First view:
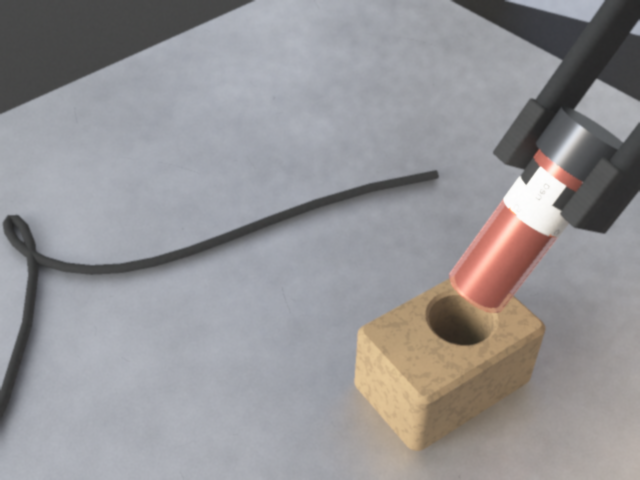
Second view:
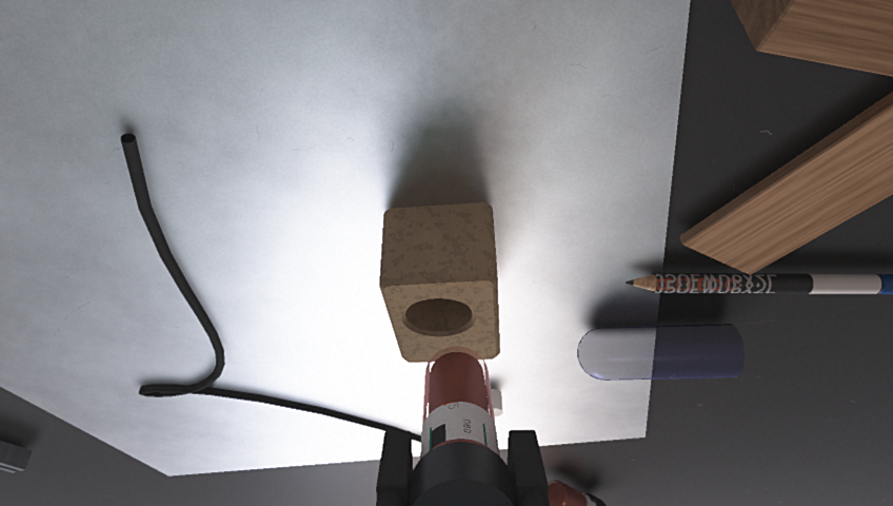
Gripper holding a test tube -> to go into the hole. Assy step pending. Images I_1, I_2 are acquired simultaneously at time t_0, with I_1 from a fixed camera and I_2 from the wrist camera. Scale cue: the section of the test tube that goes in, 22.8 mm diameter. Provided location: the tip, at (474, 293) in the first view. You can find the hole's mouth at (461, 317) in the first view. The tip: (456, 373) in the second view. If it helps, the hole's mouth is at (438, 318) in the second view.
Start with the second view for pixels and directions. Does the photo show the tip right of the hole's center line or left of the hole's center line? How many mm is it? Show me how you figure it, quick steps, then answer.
Tip at (456, 373), hole at (438, 318)
Gap along the axis ≈ 21.4 mm
Pushed straight in, it lands at (455, 321)
Its miss has a component of 16.6 px right
Scale that way ≈ 2.65 px/mm
Offset = 16.6 / 2.65 = 6.3 mm
=> 6.3 mm right

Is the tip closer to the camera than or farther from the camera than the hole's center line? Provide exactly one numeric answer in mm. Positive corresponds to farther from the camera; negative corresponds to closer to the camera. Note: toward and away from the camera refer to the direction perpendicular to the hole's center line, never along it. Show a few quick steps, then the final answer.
The second view: tip at (456, 373), hole at (438, 318)
The first view: tip at (474, 293), hole at (461, 317)
Let g be the gap along the axis, d the offset away from the second view's camera, and s the offset to the right in the second view
s ≈ 6.2 mm
In the second view it looks 19.6 mm out along the axis: 0.86 g + 0.51 d - 0.01 s = 19.6
In the first view it looks 9.2 mm out along the axis: 0.65 g - 0.54 d - 0.54 s = 9.2
Solving: g = 21.4 mm, d = 2.5 mm
=> 2.5

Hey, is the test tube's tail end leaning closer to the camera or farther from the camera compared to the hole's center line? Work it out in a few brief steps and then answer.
If it were straight, the test tube would be seen about 64° from end-on
It's seen about 31° from end-on
Its tail end leans 64 - 31 = 33° closer to the camera, so its tip points farther from the camera
=> Closer
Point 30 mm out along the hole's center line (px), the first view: (472, 264)
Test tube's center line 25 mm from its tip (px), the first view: (514, 240)
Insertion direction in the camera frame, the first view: [-0.01, 0.70, 0.72]
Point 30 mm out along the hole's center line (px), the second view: (439, 393)
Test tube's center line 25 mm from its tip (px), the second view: (458, 413)
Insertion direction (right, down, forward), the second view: [-0.01, -0.80, 0.60]
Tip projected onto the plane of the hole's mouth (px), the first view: (466, 330)
